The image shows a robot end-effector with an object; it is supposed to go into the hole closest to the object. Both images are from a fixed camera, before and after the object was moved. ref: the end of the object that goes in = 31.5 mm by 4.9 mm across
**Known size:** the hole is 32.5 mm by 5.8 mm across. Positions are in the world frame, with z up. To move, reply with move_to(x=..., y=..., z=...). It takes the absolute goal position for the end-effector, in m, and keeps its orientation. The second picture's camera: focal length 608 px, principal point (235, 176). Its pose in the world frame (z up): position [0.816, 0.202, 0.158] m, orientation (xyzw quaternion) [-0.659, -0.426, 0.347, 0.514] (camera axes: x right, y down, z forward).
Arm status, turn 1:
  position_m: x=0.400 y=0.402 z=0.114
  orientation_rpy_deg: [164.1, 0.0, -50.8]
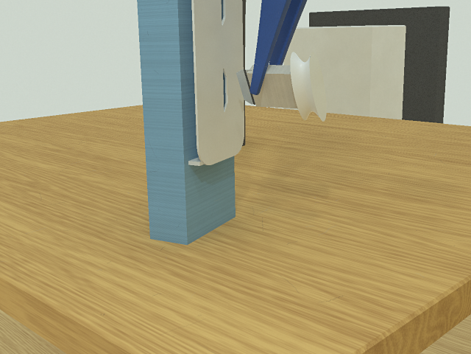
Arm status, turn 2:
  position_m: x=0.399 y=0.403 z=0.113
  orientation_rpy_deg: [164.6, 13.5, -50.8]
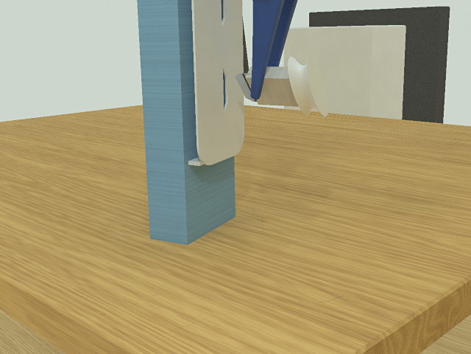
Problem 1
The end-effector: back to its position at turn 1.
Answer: move_to(x=0.400, y=0.402, z=0.114)
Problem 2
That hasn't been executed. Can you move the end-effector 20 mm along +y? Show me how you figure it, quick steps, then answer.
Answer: Now at x=0.399 y=0.403 z=0.113
Move by x=0.000 y=0.020 z=0.000
x: 0.399 + 0.000 = 0.399
y: 0.403 + 0.020 = 0.423
z: 0.113 + 0.000 = 0.113
Answer: move_to(x=0.399, y=0.423, z=0.113)
